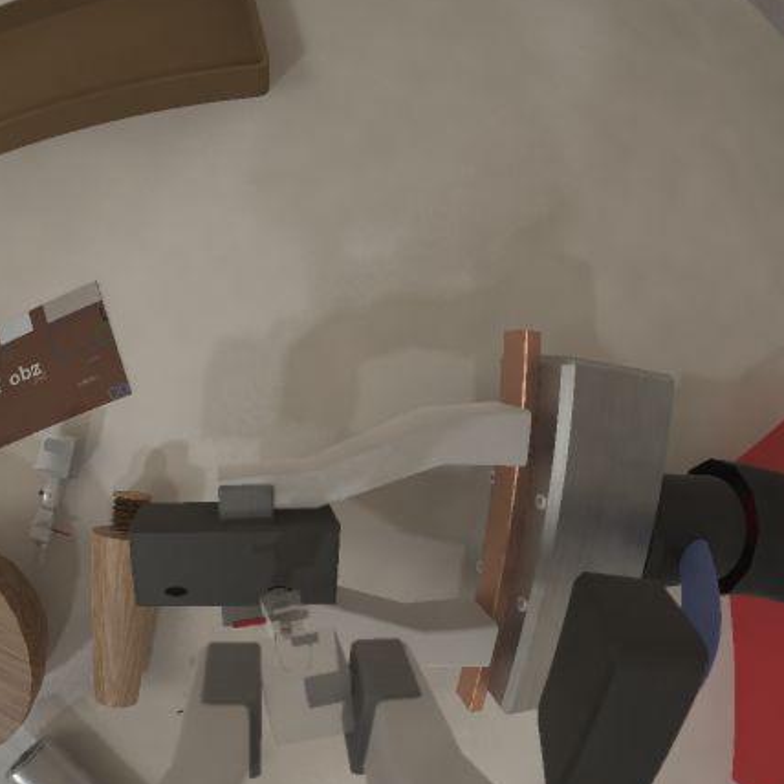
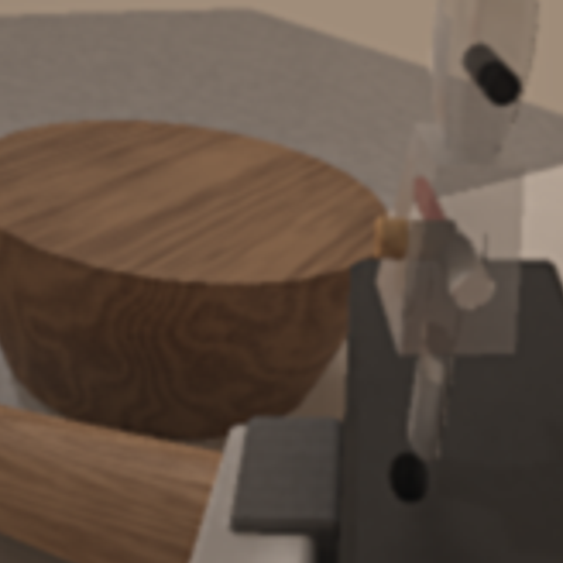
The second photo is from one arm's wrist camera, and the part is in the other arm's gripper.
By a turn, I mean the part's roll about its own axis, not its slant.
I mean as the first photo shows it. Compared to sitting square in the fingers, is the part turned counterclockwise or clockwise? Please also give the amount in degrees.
Counterclockwise, 9°

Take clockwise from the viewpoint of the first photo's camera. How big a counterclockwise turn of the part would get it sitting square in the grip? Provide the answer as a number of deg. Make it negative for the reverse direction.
-9

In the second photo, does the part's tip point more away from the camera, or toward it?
Away

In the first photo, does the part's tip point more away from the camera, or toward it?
Away
